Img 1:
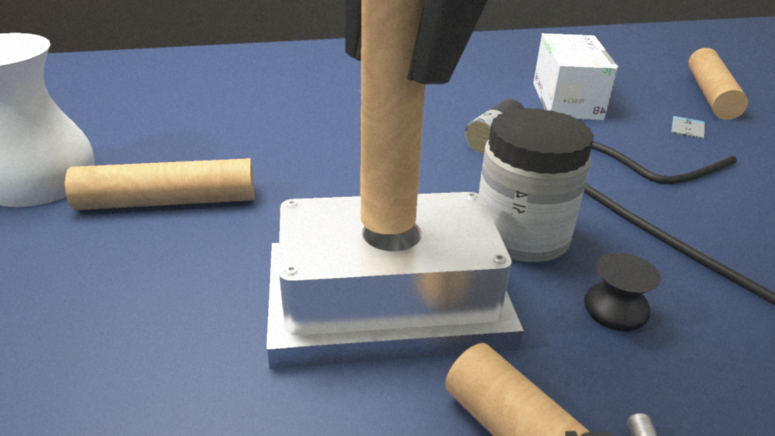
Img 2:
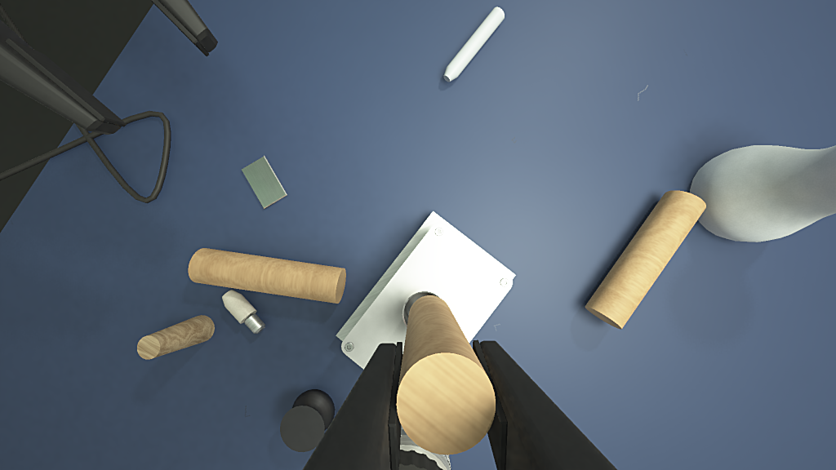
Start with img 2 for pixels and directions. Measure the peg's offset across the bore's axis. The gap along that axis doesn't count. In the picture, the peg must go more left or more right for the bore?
More left
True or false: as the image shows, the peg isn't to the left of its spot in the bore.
True
